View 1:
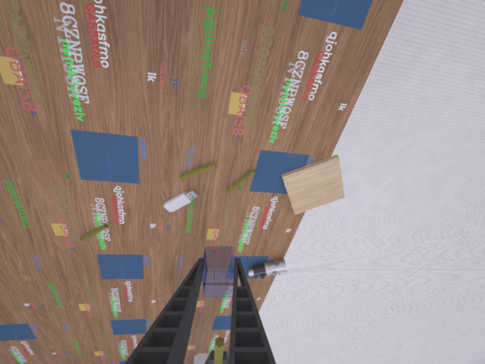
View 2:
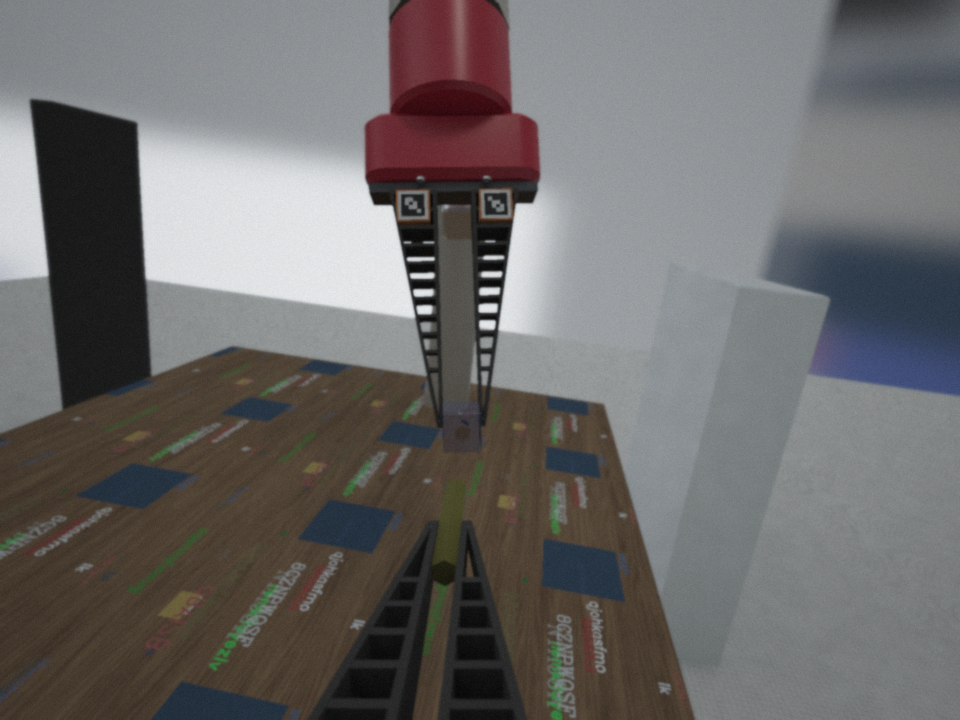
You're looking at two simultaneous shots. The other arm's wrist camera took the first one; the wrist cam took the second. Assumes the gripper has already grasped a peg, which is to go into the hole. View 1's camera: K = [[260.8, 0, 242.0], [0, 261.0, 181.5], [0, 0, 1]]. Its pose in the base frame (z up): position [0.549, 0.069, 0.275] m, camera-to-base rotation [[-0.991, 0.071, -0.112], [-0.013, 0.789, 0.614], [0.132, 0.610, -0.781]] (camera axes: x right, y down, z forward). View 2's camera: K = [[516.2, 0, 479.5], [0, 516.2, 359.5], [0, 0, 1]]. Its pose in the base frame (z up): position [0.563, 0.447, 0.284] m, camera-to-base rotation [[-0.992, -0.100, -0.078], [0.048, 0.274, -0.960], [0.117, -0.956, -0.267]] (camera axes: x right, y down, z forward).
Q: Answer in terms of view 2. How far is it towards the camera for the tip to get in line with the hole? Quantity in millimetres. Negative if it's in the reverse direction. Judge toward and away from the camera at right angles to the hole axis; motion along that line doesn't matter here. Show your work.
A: View 2: tip at (456, 488), hole at (462, 433)
View 1: tip at (219, 341), hole at (220, 283)
Let g be the gap along the axis, d the offset away from view 2's camera, and s the offset to the right in view 2
s ≈ -3.5 mm
In view 2 it looks 18.9 mm out along the axis: 0.32 g + 0.95 d + 0.02 s = 18.9
In view 1 it looks 41.0 mm out along the axis: 0.6 g - 0.79 d + 0.13 s = 41.0
Solving: g = 66.1 mm, d = -2.3 mm
Final answer: -2.3
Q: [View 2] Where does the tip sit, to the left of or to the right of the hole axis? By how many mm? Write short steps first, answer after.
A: Tip at (456, 488), hole at (462, 433)
Gap along the axis ≈ 66.5 mm
Pushed straight in, it lands at (454, 429)
Its miss has a component of 7.4 px to the left
Scale that way ≈ 2.1 px/mm
Offset = 7.4 / 2.1 = 3.5 mm
Final answer: 3.5 mm left
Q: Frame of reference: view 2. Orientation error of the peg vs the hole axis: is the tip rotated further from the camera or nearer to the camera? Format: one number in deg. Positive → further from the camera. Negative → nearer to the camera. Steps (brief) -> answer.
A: Tip at (456, 488)
30 mm back along its center line: (449, 537)
If it were straight, that would be at (457, 532)
The difference has a component of 5.3 px further from the camera
At about 3.14 px/mm, that's 5.3 / 3.14 = 1.7 mm
Its tail end leans asin(1.7 / 30) = 3° that way, so its tip points nearer to the camera
Final answer: -3
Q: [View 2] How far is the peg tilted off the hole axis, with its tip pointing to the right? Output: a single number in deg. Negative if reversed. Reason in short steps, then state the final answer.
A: Tip at (456, 488)
30 mm back along its center line: (449, 537)
If it were straight, that would be at (457, 532)
The difference has a component of 8.7 px to the left
At about 3.42 px/mm, that's 8.7 / 3.42 = 2.5 mm
Its tail end leans asin(2.5 / 30) = 5° that way, so its tip points to the right
Final answer: 5
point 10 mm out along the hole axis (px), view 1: (221, 293)
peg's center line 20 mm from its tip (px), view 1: (218, 353)
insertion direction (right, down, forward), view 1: [0.00, -0.84, -0.54]
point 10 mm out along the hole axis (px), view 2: (462, 440)
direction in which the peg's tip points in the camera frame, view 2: [0.02, -0.24, 0.97]
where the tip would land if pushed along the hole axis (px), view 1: (214, 286)
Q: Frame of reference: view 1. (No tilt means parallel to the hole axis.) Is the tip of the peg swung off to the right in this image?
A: Yes.
